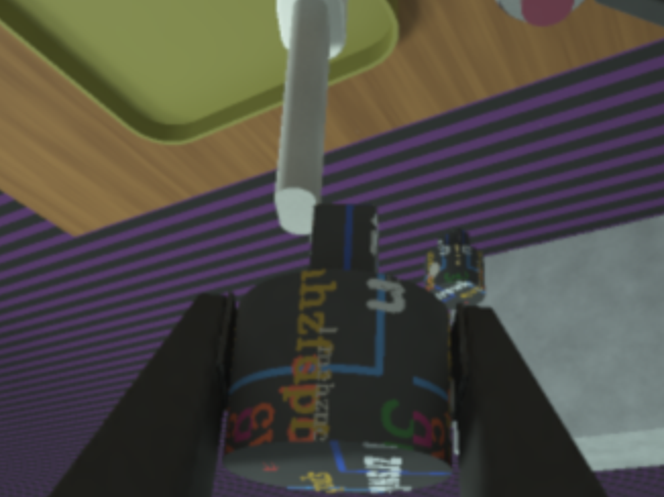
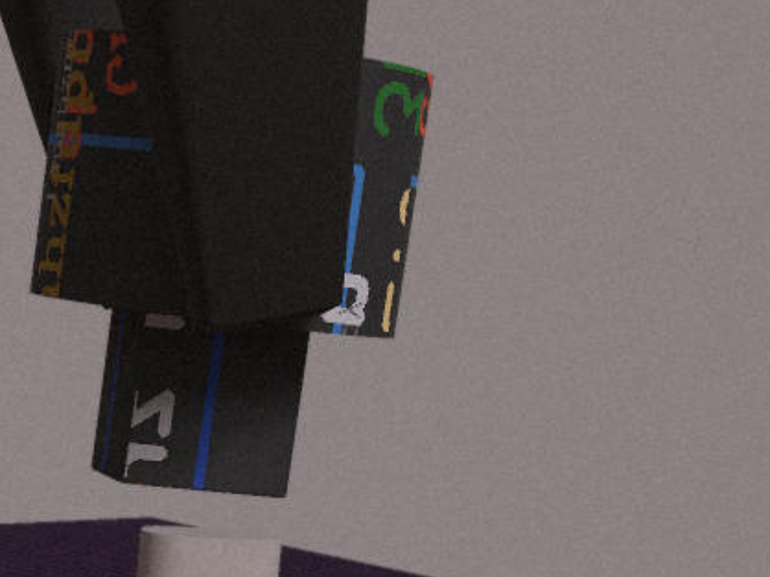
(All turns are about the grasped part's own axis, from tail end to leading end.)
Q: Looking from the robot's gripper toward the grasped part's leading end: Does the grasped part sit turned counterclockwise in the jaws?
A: Yes
